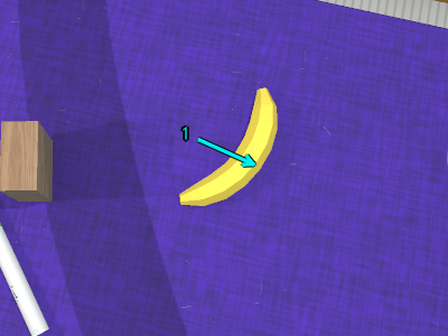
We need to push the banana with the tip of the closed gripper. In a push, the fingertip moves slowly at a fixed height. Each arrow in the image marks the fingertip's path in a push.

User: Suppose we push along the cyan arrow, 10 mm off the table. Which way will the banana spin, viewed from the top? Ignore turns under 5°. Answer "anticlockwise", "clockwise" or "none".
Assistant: anticlockwise
